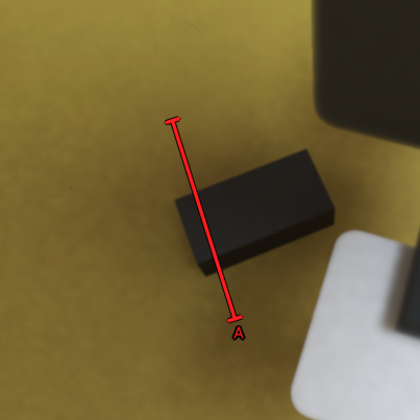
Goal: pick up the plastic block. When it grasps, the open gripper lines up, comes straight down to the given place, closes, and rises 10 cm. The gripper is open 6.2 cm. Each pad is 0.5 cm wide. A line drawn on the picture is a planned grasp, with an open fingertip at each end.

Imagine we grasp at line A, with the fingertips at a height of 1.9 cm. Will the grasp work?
No.
